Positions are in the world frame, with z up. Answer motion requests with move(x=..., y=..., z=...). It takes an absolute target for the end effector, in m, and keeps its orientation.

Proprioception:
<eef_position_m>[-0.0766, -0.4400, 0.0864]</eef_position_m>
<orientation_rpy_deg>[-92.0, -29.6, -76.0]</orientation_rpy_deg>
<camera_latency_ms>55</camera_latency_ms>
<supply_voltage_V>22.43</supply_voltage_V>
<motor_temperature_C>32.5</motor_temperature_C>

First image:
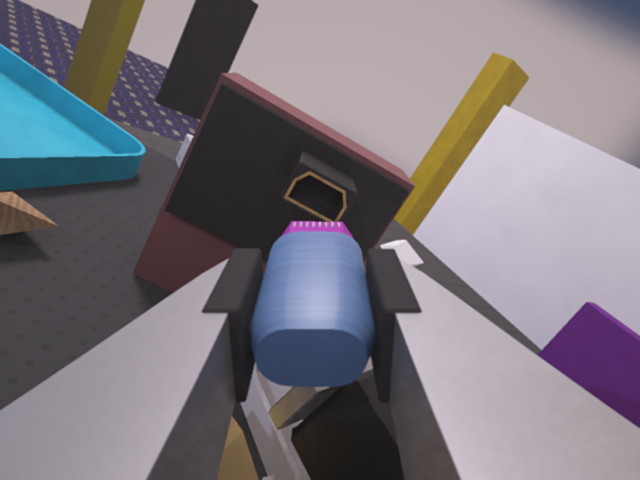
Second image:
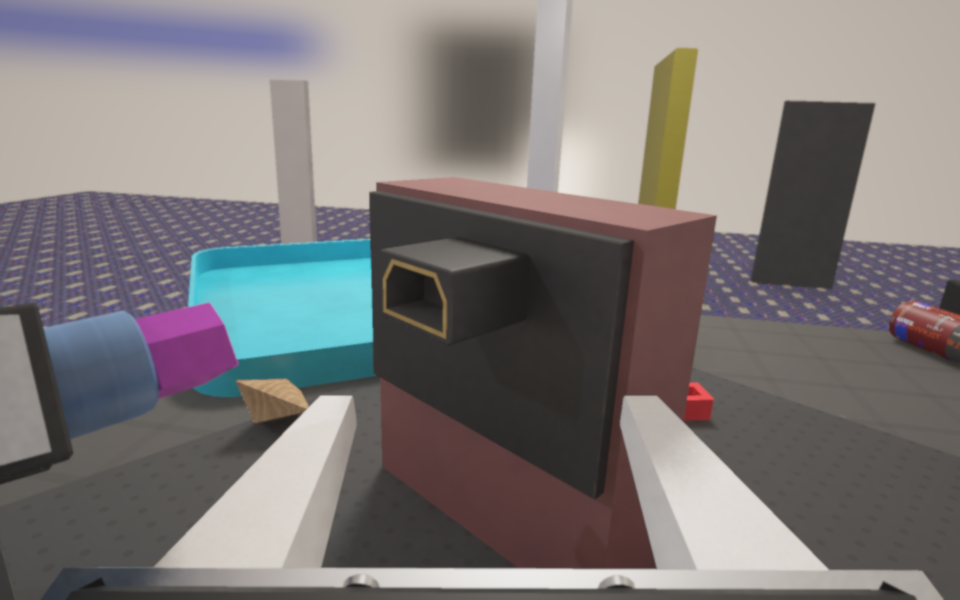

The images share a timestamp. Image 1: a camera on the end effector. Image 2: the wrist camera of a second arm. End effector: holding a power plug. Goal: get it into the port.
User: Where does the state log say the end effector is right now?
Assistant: [-0.0766, -0.4400, 0.0864]
